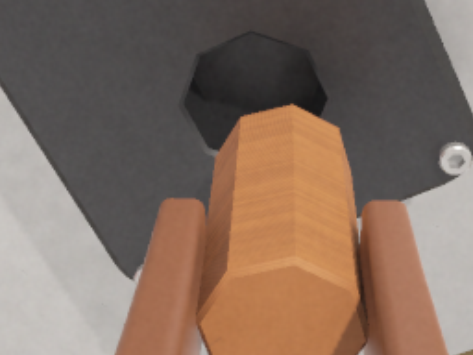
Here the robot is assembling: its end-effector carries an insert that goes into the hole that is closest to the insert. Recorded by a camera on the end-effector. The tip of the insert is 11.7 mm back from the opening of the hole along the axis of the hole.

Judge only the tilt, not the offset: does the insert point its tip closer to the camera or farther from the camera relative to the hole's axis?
closer

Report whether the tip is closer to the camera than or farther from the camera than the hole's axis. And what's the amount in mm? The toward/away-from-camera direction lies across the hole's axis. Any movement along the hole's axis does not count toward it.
farther, 4.0 mm

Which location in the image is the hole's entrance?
(255, 102)

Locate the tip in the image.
(283, 161)

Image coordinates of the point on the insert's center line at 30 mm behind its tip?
(283, 291)

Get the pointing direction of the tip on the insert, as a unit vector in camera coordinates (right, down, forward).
[0.01, -0.42, 0.91]

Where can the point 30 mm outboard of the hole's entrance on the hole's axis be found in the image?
(247, 203)

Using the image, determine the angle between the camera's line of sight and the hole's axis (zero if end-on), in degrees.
26°

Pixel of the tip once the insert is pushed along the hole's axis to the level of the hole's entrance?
(283, 126)

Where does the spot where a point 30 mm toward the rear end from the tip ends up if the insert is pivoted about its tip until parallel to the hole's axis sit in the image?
(282, 285)
